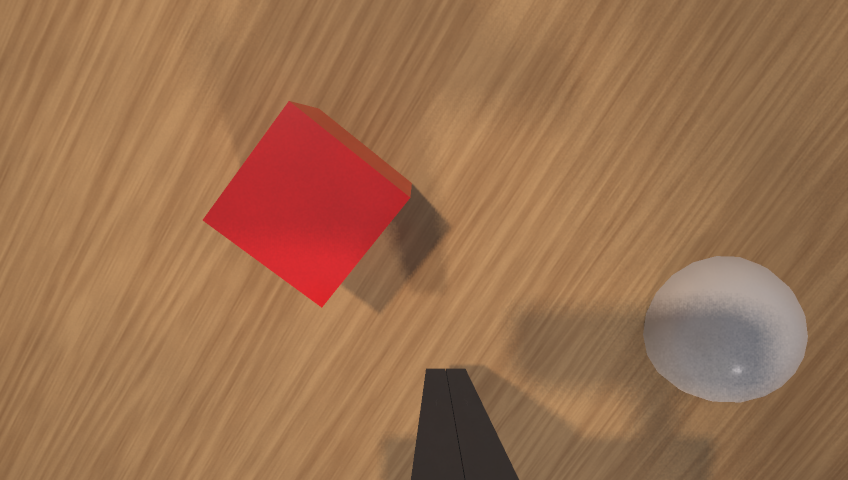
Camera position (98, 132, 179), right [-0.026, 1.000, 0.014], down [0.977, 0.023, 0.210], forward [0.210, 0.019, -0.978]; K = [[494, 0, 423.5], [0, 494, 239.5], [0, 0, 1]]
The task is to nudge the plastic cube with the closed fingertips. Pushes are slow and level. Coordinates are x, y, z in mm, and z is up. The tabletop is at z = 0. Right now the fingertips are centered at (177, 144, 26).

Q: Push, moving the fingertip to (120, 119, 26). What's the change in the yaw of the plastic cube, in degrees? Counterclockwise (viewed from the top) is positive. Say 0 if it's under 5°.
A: 24
